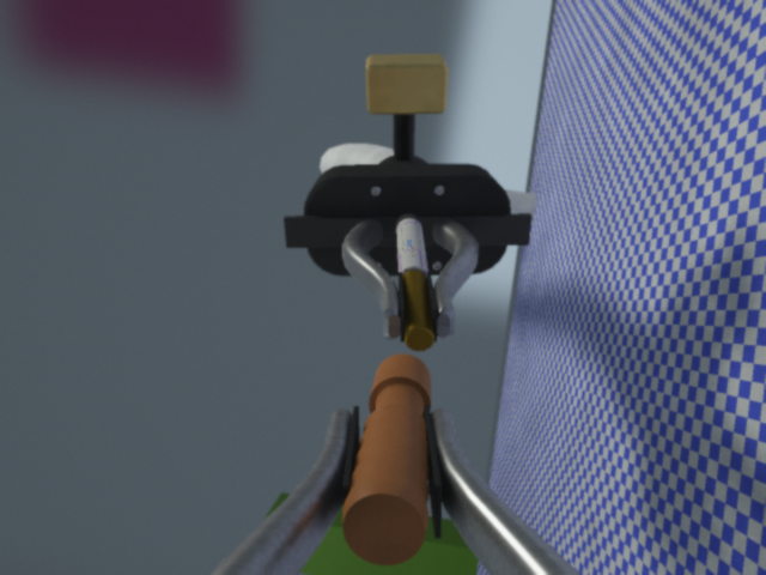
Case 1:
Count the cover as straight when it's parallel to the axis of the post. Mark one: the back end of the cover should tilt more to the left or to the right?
right
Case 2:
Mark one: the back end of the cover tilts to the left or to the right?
left
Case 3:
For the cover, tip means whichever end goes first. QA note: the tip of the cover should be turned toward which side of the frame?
Left
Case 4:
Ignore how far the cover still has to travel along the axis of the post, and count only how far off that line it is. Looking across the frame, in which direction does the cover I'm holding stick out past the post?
To the left.
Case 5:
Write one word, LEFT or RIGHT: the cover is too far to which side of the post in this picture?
LEFT
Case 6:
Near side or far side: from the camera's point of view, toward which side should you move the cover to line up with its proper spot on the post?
Near side
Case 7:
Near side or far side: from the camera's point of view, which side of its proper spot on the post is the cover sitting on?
Far side
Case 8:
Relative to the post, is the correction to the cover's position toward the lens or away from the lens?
Toward the lens
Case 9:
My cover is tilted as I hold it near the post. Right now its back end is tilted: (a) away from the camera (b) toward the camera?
b
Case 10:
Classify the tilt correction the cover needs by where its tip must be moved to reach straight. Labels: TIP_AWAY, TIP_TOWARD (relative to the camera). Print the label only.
TIP_TOWARD
